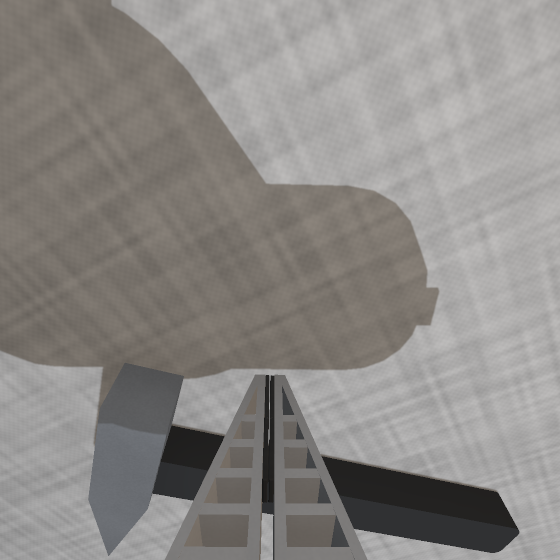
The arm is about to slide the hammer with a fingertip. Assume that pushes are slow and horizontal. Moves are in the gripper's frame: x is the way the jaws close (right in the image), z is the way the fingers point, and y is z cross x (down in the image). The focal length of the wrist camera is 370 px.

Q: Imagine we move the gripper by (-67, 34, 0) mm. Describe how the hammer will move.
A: It slides, and turns counterclockwise by about 45° (seen from above).

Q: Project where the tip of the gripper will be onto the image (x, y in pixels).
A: (84, 453)

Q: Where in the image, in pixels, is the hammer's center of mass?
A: (157, 459)
